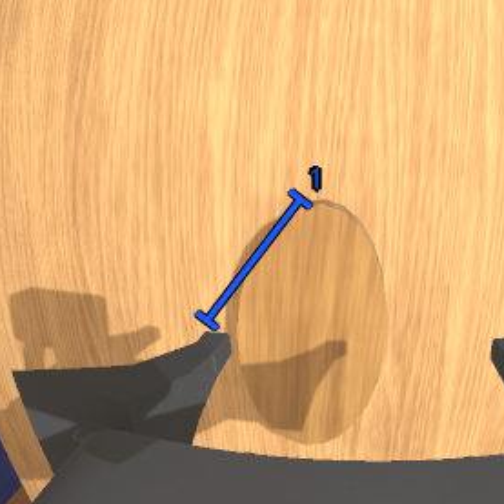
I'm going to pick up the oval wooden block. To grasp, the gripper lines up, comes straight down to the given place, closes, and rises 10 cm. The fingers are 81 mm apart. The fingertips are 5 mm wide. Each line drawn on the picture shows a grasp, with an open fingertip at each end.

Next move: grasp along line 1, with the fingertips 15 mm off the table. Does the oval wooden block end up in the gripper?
No.
